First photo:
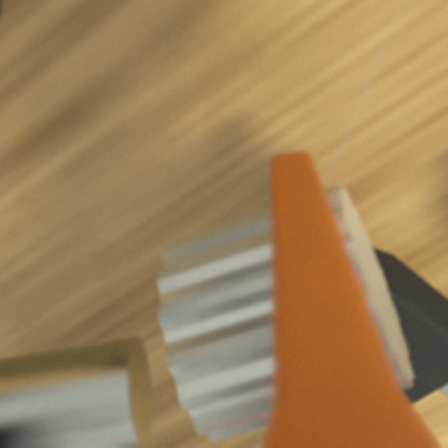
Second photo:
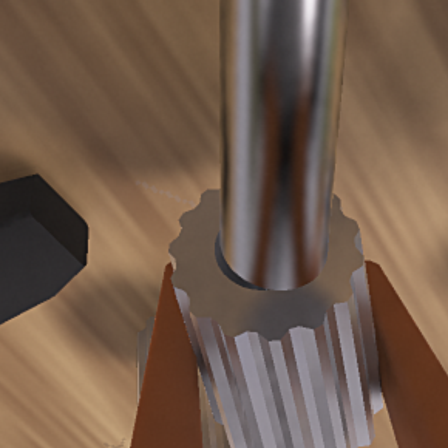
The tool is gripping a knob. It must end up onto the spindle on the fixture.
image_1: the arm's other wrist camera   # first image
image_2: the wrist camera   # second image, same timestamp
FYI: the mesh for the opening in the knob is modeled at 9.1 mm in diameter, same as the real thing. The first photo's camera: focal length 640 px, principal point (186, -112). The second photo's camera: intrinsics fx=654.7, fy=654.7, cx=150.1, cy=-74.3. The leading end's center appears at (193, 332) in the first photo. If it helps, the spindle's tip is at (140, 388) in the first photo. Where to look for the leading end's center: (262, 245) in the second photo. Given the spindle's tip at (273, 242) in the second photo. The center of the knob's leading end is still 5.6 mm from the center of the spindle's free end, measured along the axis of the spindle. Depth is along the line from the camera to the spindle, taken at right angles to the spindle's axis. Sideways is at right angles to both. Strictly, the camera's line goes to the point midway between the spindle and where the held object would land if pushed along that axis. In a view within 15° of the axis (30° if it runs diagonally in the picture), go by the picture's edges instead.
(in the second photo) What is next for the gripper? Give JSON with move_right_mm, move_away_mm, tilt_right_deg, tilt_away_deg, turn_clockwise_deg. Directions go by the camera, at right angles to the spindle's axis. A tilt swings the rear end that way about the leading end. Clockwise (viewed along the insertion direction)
{"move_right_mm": 0.9, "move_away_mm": -4.5, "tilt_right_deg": -10, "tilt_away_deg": -2, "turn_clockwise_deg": 0}
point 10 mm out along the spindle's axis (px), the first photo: (237, 372)
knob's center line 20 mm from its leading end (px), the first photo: (372, 277)
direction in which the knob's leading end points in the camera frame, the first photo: [-0.91, 0.39, 0.16]
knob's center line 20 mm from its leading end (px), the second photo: (292, 379)
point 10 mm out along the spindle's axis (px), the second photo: (269, 324)
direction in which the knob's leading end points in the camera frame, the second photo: [-0.22, -0.89, -0.39]
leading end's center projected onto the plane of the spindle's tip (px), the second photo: (264, 199)
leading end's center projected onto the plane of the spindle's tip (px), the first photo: (143, 341)
